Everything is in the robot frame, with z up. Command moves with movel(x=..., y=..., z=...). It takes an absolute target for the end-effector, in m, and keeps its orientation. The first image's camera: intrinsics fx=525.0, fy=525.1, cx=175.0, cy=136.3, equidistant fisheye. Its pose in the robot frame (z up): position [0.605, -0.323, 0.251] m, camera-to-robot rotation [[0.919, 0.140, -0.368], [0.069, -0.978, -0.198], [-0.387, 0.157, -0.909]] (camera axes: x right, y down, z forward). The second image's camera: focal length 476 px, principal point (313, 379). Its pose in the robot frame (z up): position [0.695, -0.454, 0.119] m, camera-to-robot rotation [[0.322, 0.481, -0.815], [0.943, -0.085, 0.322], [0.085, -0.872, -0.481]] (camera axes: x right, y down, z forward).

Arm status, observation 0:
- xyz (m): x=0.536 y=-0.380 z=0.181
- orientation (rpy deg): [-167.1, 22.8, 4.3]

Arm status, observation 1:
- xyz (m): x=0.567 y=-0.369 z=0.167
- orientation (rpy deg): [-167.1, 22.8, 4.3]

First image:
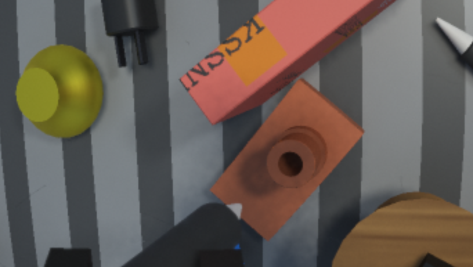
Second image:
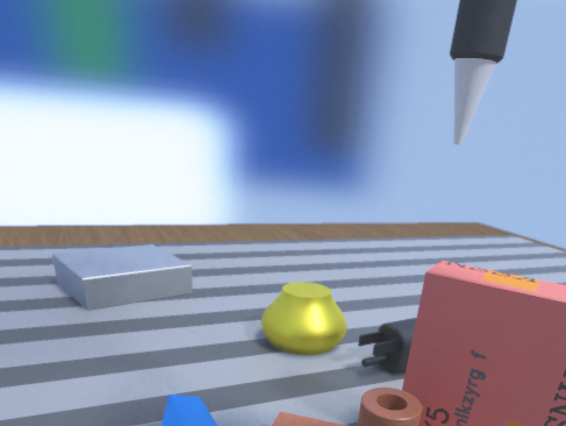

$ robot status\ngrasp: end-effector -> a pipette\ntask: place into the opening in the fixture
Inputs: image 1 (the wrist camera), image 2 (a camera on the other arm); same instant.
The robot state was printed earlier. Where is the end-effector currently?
x=0.567 y=-0.369 z=0.167
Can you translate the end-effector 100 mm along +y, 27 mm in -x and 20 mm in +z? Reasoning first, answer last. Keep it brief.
Now at x=0.567 y=-0.369 z=0.167
Move by x=-0.027 y=0.100 z=0.020
x: 0.567 - 0.027 = 0.540
y: -0.369 + 0.100 = -0.269
z: 0.167 + 0.020 = 0.187
Final answer: movel(x=0.540, y=-0.269, z=0.187)
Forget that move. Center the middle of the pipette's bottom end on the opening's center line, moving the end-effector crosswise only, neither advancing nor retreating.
movel(x=0.567, y=-0.374, z=0.167)
